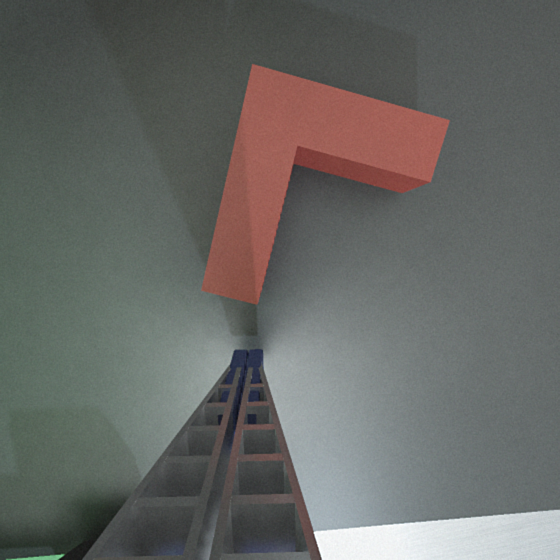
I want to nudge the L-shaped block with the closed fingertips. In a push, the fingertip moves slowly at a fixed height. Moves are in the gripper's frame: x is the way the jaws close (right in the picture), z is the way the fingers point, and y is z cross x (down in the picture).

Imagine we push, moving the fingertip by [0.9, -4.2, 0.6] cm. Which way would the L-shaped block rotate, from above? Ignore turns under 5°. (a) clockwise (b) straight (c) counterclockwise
b

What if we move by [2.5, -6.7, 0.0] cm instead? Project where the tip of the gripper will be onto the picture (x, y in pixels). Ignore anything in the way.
[310, 200]

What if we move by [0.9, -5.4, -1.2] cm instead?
[264, 240]

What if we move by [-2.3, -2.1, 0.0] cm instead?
[190, 319]
